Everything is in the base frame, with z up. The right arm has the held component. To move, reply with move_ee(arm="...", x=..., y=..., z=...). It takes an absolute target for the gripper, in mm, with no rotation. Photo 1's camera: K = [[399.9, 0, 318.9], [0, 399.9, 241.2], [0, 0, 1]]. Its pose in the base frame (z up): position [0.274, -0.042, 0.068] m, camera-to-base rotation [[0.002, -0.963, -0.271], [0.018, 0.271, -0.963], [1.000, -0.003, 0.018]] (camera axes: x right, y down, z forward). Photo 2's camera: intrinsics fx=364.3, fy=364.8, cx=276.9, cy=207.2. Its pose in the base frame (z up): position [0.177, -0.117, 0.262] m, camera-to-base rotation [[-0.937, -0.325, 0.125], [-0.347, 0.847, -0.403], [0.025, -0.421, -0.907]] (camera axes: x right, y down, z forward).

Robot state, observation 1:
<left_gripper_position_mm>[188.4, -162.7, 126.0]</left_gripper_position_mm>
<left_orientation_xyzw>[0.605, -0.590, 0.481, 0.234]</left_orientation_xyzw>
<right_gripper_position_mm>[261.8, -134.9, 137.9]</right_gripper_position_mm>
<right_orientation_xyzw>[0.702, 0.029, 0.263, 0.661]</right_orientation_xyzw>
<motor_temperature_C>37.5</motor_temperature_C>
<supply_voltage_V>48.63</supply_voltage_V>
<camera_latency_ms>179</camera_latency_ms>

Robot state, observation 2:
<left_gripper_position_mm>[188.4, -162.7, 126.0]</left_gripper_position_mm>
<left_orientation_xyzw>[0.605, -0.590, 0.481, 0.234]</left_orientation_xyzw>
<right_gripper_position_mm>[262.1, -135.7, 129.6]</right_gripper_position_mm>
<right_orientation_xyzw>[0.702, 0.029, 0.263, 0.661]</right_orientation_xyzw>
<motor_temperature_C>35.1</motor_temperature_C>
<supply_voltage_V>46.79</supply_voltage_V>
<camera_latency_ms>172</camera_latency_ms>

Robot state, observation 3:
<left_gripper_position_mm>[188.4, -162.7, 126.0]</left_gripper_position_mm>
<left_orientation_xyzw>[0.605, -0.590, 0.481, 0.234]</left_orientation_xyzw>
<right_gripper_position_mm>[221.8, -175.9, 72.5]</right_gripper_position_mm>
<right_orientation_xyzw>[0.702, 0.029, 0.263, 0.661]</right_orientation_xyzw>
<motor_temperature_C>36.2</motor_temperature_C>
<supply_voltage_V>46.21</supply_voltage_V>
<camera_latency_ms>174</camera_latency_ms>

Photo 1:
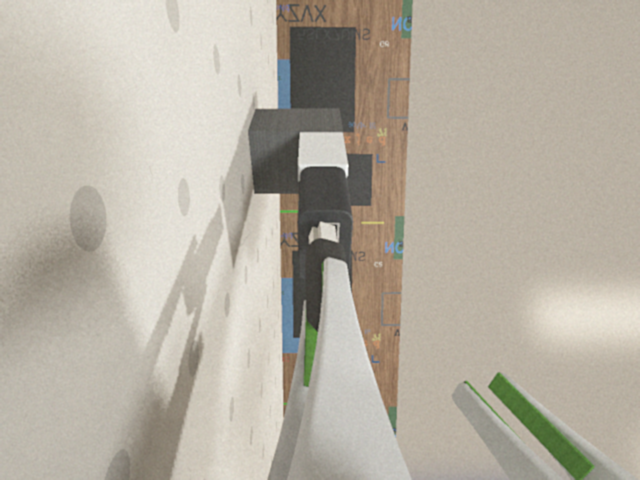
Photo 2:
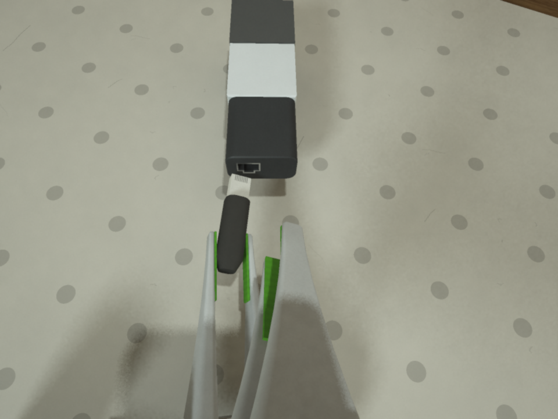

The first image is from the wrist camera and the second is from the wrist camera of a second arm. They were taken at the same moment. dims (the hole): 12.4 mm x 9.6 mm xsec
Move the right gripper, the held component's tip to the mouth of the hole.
move_ee(arm="right", x=219.4, y=-183.2, z=75.4)
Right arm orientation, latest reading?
[0.702, 0.029, 0.263, 0.661]
